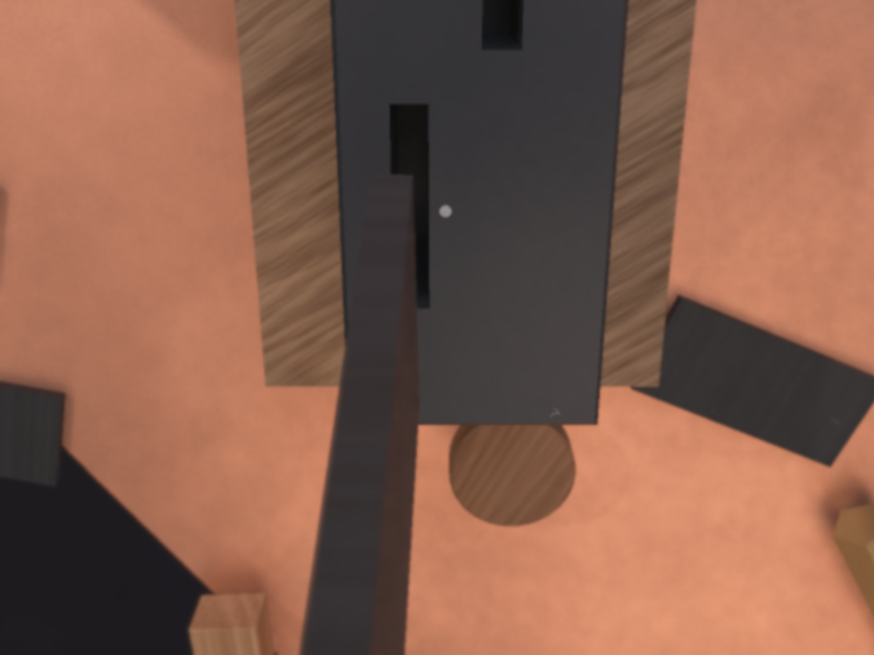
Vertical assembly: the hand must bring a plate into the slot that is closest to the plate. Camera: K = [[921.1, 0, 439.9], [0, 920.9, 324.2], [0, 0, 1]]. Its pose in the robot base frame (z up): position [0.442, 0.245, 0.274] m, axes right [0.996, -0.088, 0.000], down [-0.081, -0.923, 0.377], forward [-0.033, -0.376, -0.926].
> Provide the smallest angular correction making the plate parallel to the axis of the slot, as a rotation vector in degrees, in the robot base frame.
[-20, 3, 0]
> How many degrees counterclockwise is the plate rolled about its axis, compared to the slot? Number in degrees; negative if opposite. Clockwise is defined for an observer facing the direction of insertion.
0
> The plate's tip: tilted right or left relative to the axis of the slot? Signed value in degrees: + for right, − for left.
2
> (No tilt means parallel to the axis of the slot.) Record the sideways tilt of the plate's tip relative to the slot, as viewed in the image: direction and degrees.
Right, 2°
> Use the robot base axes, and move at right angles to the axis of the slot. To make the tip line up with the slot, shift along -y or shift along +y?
-y
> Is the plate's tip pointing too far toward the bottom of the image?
No
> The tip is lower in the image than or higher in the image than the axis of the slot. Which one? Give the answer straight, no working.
Higher
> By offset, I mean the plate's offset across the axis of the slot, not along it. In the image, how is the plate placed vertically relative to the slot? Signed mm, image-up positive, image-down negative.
+5.0 mm
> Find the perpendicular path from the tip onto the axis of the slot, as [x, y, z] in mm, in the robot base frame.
[-0.9, -4.9, 0.0]
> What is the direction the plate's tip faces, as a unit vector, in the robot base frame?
[0.06, 0.34, -0.94]
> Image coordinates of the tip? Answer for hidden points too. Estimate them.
[398, 302]
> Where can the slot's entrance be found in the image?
[410, 210]
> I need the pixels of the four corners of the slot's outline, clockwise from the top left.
[389, 103], [428, 103], [429, 309], [393, 309]
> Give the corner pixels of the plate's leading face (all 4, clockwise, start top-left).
[371, 173], [413, 174], [419, 405], [386, 404]
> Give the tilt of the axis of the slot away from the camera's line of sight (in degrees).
15
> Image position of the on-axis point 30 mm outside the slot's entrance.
[404, 266]
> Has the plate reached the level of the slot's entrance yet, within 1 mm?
No
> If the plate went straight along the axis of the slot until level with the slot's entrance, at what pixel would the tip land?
[412, 182]
